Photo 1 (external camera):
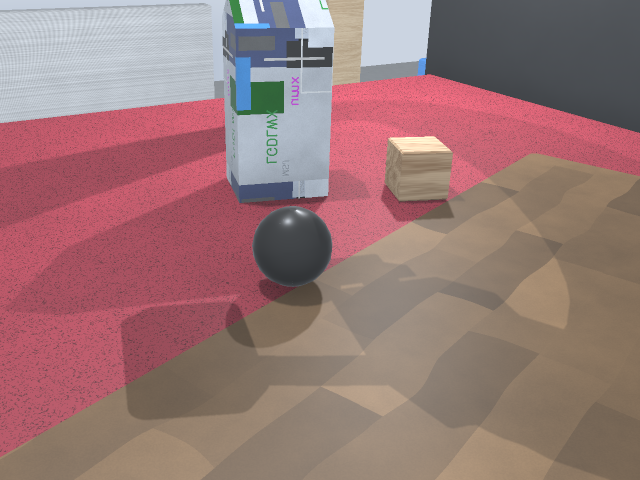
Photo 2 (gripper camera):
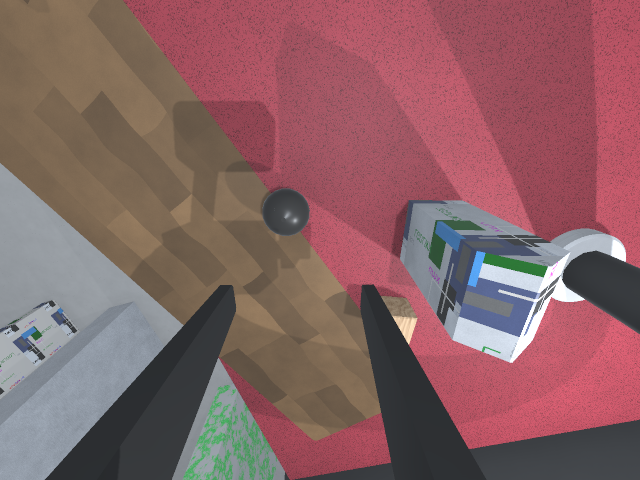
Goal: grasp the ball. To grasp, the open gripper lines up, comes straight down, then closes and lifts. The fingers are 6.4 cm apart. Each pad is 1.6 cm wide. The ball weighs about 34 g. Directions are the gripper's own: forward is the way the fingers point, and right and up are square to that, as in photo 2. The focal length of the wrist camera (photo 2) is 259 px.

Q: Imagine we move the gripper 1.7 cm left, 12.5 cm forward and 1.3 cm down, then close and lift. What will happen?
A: It slips out of the fingers as they lift.
